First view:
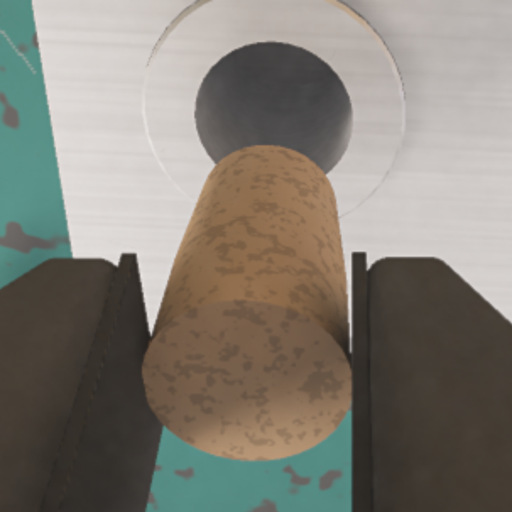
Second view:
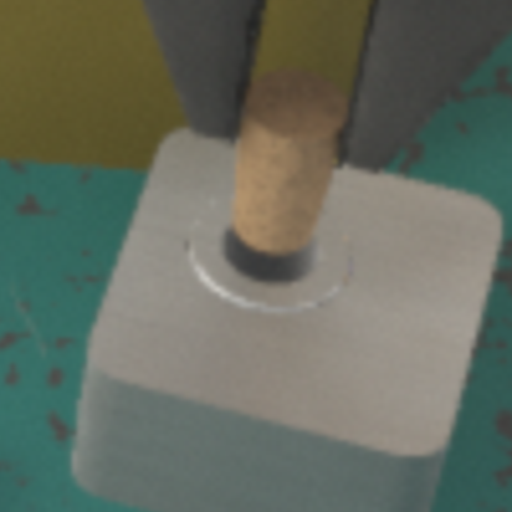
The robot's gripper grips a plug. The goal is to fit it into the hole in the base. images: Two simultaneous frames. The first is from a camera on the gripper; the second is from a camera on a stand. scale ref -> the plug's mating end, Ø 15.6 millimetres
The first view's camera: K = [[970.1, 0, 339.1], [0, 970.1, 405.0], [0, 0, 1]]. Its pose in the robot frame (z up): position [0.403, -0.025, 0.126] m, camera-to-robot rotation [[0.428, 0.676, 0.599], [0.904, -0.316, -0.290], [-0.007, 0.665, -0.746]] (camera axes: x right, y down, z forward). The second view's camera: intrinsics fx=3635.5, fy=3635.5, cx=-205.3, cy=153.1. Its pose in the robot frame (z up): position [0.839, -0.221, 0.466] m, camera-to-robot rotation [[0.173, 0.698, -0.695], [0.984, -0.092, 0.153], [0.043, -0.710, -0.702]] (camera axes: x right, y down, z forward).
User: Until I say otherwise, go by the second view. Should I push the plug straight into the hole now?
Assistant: No. Shift the plug 4.4 mm away from the camera. Then guide it straight in.
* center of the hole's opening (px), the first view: (274, 120)
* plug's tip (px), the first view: (268, 207)
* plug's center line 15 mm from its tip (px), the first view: (258, 295)
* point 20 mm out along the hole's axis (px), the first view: (261, 220)
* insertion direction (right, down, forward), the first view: [0.01, -0.67, 0.75]
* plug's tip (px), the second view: (273, 223)
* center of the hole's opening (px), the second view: (270, 248)
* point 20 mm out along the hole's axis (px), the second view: (287, 164)
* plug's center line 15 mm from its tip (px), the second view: (286, 159)
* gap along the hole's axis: 10.2 mm
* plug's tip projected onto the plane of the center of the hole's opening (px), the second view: (265, 266)
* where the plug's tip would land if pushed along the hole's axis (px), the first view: (274, 158)
